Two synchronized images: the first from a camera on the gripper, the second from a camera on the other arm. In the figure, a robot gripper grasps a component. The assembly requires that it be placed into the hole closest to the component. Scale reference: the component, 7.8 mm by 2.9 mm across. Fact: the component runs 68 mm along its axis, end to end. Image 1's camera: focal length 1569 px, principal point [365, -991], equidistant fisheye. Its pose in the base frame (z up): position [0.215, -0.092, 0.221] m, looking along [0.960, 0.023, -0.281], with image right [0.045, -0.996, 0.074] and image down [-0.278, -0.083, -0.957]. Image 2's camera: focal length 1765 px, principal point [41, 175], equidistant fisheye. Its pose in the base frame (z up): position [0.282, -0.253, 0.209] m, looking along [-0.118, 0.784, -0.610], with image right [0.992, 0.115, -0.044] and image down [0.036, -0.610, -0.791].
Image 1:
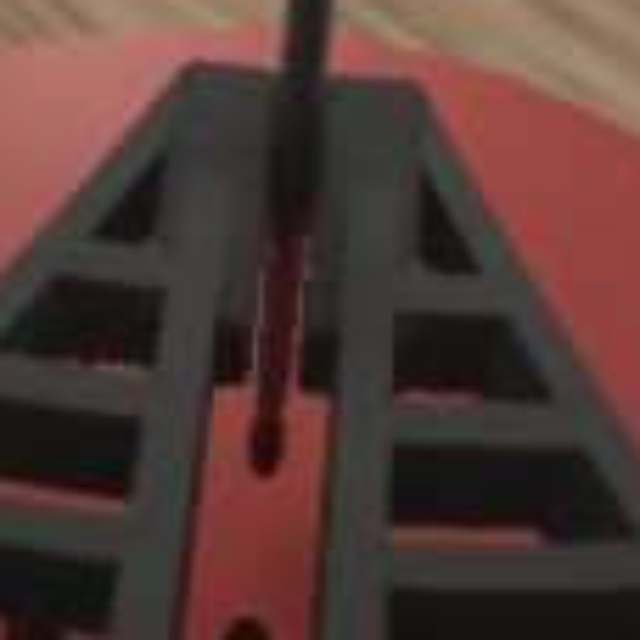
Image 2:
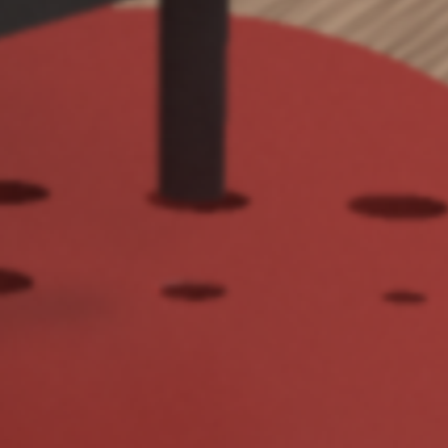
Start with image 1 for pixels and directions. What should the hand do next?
It's lined up and straight, so guide it straight in.
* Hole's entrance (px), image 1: [267, 441]
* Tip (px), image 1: [272, 387]
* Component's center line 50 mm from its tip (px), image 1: [300, 97]
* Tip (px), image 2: [191, 196]
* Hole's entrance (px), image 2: [190, 289]
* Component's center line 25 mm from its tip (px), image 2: [193, 15]
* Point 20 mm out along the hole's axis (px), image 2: [192, 158]
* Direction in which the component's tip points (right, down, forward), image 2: [0.04, 0.79, 0.61]
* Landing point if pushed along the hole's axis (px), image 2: [190, 289]
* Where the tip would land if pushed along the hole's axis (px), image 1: [267, 441]
